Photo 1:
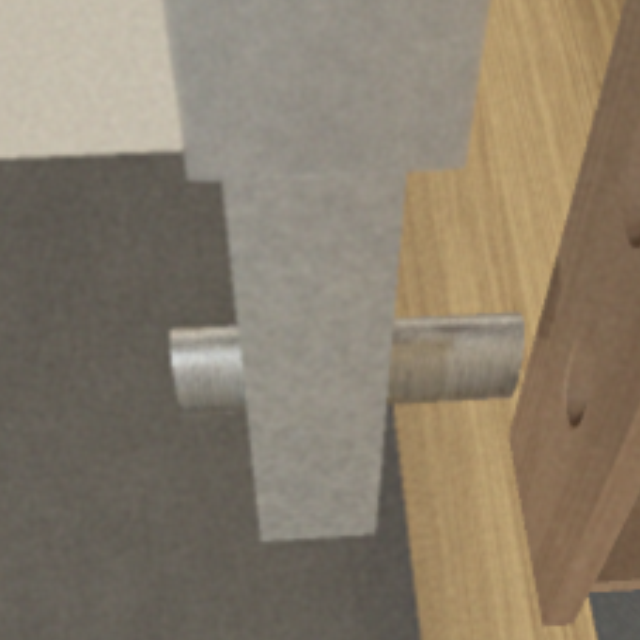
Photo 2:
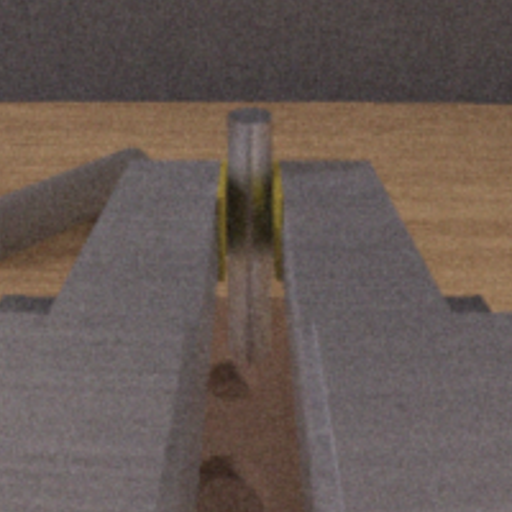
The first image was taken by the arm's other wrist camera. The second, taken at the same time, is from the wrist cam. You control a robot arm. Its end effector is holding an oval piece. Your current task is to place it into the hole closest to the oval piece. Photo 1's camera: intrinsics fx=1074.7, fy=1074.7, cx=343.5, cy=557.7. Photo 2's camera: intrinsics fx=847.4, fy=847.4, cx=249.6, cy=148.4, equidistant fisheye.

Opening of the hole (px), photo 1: [576, 382]
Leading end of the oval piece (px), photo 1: [513, 356]
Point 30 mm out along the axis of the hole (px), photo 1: [300, 397]
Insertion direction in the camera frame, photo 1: [1.00, -0.06, 0.05]
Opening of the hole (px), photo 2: [230, 378]
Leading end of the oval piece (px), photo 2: [250, 345]
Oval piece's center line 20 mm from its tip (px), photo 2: [250, 224]
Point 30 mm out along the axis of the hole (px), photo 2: [228, 199]
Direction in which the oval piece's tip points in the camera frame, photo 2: [0.00, 0.97, 0.23]
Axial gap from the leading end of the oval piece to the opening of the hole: 7 mm
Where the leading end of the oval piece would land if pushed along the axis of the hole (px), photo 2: [250, 382]
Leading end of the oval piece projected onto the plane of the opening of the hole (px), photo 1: [574, 353]
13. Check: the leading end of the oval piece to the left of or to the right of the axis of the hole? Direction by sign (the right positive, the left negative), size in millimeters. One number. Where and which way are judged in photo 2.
3
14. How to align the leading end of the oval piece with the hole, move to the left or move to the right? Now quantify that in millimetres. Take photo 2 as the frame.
3 mm left
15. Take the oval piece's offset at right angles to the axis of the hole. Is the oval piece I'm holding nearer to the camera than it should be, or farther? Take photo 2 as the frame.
It's nearer than it should be.
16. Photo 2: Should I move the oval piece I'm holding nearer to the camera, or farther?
I should move it farther.
